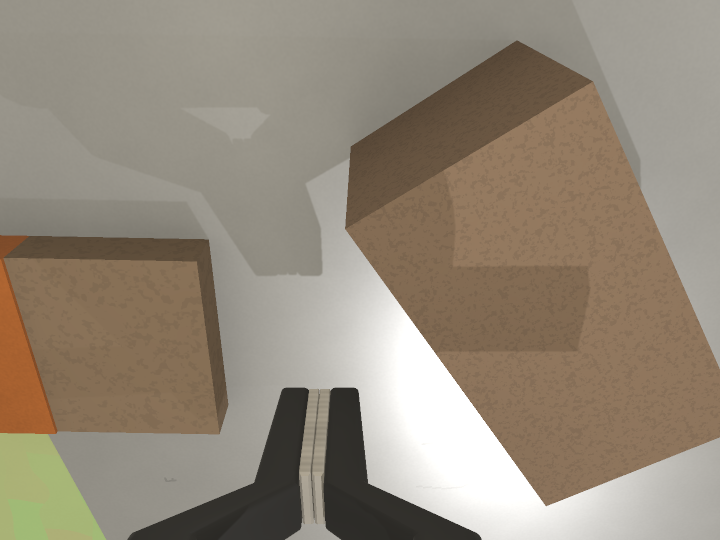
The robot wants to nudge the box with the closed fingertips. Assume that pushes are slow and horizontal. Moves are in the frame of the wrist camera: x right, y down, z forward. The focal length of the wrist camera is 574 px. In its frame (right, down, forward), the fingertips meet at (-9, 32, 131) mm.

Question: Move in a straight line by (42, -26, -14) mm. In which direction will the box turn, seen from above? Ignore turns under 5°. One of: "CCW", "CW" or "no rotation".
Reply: no rotation
